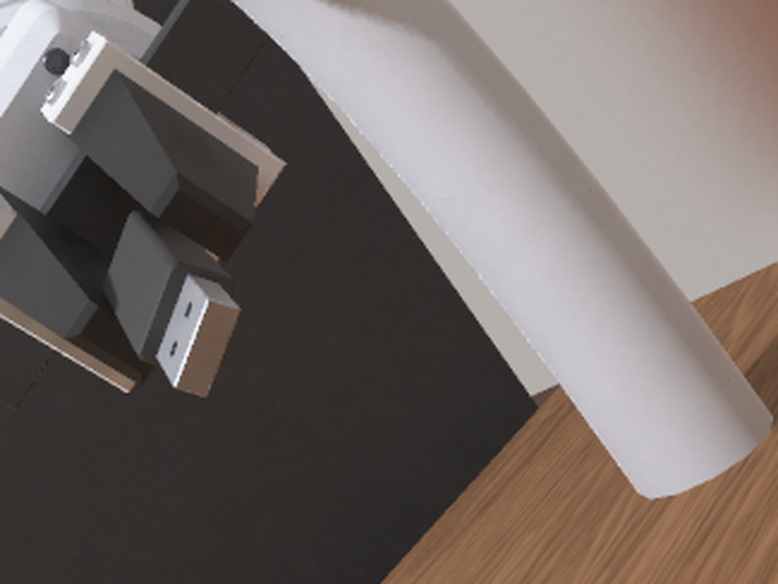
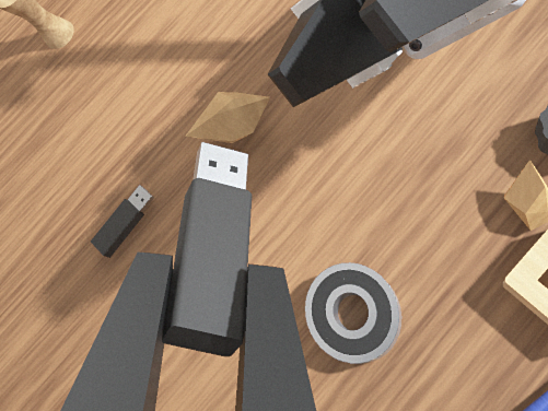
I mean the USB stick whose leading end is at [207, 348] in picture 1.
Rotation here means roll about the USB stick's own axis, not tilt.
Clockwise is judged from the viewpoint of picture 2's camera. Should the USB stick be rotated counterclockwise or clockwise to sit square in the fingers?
counterclockwise
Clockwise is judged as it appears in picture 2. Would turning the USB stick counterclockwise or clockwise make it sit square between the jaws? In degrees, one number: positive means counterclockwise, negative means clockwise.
14
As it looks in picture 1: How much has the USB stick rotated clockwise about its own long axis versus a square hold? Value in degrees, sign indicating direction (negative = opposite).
-14
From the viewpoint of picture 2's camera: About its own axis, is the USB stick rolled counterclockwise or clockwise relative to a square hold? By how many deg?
clockwise, 14°
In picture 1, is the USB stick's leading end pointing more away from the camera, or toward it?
toward
